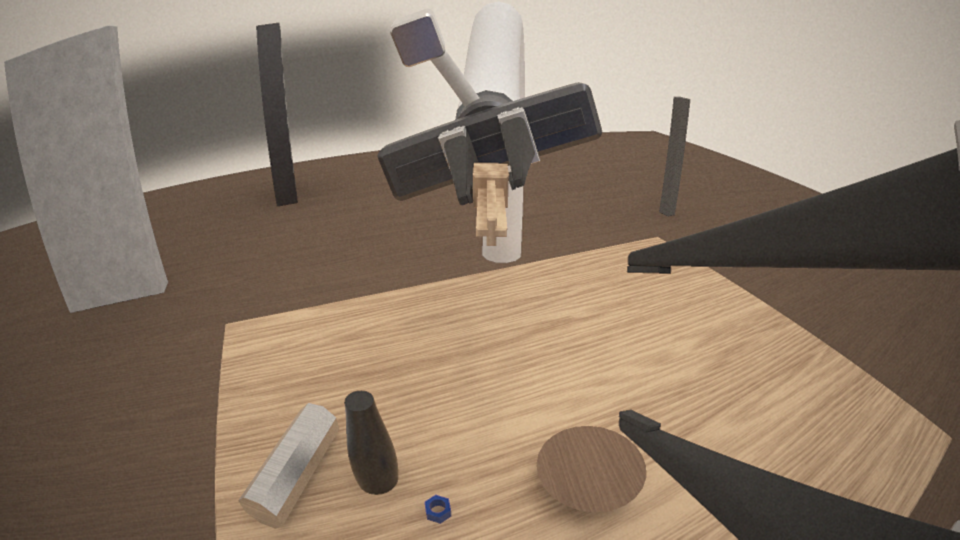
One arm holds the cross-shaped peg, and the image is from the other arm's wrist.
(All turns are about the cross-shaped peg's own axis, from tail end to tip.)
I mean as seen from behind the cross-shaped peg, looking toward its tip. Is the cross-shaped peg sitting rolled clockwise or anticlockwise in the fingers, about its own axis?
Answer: anticlockwise
